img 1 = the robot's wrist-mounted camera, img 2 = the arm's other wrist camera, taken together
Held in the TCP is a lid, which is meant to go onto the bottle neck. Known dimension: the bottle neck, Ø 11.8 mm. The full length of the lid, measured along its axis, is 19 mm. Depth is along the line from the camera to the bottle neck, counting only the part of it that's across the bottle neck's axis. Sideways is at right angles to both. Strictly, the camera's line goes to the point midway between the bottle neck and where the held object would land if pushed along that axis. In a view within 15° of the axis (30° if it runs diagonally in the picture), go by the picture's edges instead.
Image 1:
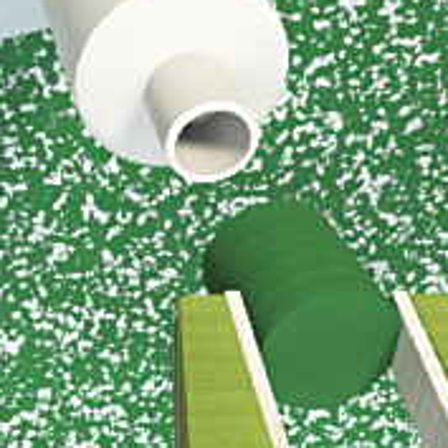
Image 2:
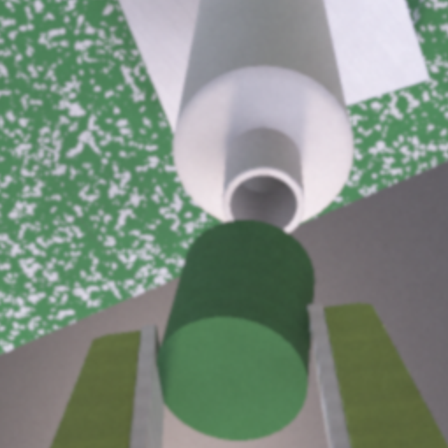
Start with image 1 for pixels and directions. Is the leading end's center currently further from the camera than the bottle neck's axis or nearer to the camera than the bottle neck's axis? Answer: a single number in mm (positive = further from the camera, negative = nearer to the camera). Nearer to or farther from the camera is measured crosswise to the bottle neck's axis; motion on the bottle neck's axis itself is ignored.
3

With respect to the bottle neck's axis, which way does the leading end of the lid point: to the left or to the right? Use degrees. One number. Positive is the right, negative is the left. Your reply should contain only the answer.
-5.6

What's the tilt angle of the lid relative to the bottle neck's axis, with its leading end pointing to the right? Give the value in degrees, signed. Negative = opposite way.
-5.6

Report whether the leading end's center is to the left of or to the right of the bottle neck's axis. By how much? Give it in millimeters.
0 mm

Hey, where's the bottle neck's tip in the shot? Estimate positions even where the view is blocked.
(212, 143)

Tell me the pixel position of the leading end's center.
(266, 256)

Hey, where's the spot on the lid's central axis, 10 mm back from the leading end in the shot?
(299, 305)

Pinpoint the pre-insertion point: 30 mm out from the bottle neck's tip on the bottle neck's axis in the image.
(277, 284)

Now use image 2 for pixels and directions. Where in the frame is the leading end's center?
(249, 274)

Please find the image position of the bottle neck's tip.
(263, 205)

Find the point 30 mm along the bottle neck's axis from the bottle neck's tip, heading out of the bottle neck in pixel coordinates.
(264, 336)

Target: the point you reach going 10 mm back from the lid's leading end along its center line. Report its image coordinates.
(239, 327)

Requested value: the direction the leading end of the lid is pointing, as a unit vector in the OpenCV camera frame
[0.12, -0.38, 0.92]

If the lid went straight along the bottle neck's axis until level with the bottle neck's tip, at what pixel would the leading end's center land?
(250, 190)

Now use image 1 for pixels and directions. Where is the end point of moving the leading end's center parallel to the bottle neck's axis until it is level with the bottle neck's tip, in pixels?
(222, 160)

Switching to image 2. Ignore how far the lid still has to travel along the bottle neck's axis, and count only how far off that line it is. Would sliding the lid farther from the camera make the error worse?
No

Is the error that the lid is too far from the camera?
No

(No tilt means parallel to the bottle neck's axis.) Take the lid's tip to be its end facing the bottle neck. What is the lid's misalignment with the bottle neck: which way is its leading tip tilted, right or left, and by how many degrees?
Right, 5.3 degrees

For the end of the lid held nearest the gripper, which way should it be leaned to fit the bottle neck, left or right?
right
